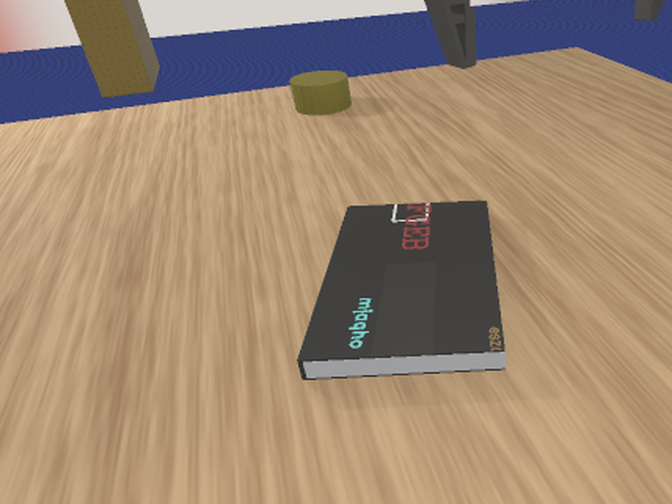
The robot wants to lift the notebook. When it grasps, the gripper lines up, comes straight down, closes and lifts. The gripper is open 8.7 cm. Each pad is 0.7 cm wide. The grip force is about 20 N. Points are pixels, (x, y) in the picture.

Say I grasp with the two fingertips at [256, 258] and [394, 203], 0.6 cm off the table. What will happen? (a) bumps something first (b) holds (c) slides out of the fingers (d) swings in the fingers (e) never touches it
c
